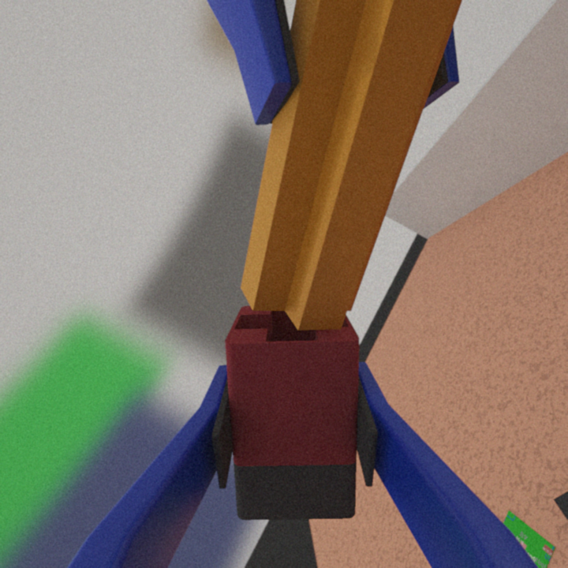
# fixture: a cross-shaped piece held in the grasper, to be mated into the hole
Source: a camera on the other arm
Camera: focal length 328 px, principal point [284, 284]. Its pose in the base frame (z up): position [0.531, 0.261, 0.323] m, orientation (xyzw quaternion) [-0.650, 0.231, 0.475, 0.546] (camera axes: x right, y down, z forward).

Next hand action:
Tilt the cross-shaped piece's back end 15 degrees left and 12 degrees away from the camera, pivoting on its tip. Twist it 23 degrees clockwise, as seen from its back end. Move the cross-shaped piece 2 mm left and 3 mm towards the camera. Then guide it straight in.

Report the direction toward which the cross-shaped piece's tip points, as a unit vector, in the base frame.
[-0.97, 0.06, -0.22]

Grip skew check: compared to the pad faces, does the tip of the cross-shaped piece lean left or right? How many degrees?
left, 15 degrees

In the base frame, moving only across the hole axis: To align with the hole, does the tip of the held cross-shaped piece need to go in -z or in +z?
+z

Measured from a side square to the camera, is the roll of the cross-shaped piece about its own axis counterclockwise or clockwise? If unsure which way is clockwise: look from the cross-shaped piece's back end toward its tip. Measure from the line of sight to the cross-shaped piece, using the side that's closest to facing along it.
counterclockwise

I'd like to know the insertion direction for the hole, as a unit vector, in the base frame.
[-0.87, -0.08, -0.49]

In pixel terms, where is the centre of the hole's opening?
[291, 320]

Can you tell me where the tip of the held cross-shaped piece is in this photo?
[296, 299]

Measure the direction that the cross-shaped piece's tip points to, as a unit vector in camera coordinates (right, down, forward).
[-0.22, 0.89, 0.40]

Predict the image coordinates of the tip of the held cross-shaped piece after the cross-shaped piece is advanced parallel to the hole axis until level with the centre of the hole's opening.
[297, 317]

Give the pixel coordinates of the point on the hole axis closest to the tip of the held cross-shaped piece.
[290, 302]
